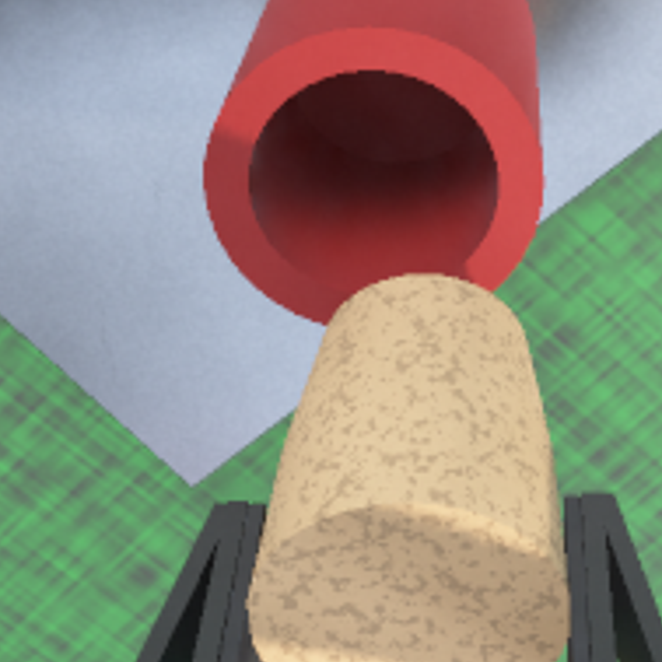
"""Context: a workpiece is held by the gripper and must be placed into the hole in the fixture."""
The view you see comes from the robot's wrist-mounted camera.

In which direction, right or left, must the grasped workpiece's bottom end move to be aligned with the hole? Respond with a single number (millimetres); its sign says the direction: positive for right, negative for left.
-6.9

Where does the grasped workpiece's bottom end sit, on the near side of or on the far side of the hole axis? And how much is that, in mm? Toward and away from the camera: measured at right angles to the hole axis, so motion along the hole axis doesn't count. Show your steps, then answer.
Leading end at (425, 355), hole at (374, 185)
Gap along the axis ≈ 7.1 mm
Pushed straight in, it lands at (428, 314)
Its miss has a component of 122.2 px to the far side
Scale that way ≈ 8.98 px/mm
Offset = 122.2 / 8.98 = 13.6 mm
Answer: far side, 13.6 mm

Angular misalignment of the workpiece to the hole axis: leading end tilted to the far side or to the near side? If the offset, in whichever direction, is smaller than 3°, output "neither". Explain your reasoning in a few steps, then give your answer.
If it were straight, the workpiece would be seen about 34° from end-on
It's seen about 43° from end-on
Its tail end leans 43 - 34 = 9° to the far side, so its leading end points to the near side
Answer: near side
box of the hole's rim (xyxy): [249, 70, 499, 295]
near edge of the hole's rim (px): (387, 71)
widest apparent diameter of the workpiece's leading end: 206 px
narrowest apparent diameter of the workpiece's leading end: 156 px
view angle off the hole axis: 28°
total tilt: 9°
